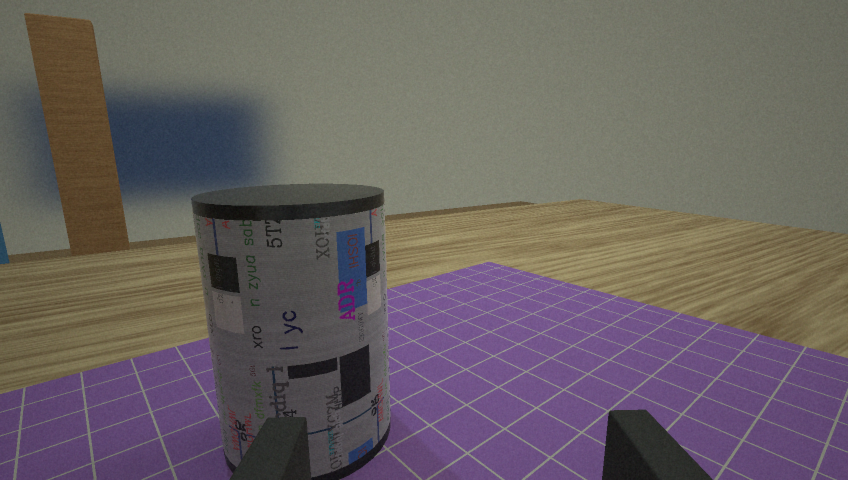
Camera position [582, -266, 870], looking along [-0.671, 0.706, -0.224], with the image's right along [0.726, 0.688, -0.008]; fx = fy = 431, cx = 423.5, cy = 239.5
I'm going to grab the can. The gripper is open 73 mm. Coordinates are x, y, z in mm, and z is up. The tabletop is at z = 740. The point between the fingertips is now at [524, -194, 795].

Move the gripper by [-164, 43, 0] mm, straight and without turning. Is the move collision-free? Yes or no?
No

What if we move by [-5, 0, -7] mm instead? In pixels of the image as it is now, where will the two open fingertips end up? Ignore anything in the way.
[300, 470] and [583, 463]

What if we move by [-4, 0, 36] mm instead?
[289, 315] and [600, 310]

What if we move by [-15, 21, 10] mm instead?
[340, 366] and [585, 361]

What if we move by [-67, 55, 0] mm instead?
[335, 317] and [501, 314]
